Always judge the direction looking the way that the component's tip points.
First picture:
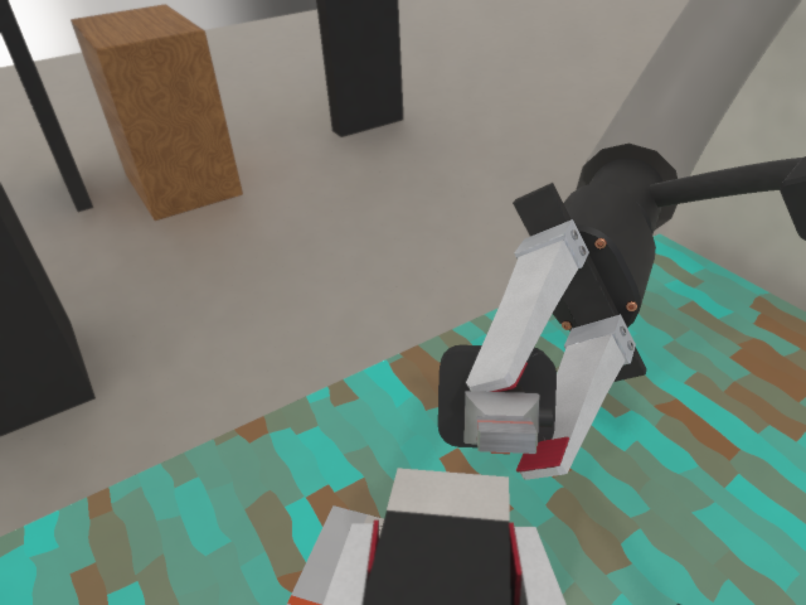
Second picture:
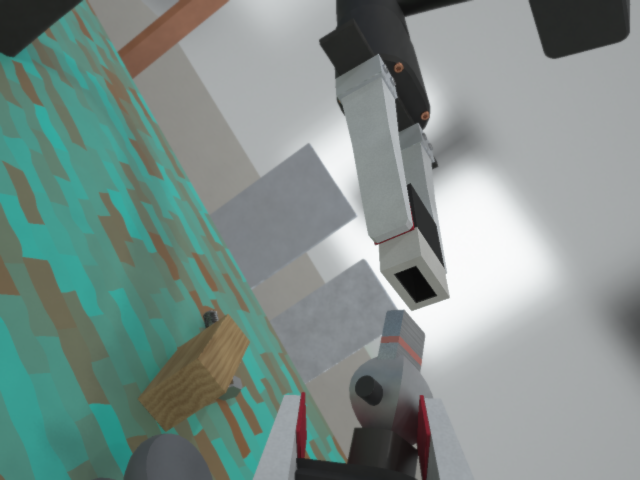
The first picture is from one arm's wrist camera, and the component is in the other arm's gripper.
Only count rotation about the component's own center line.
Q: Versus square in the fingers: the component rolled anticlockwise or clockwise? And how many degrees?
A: 31° anticlockwise
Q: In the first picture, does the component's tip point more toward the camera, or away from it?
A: Toward
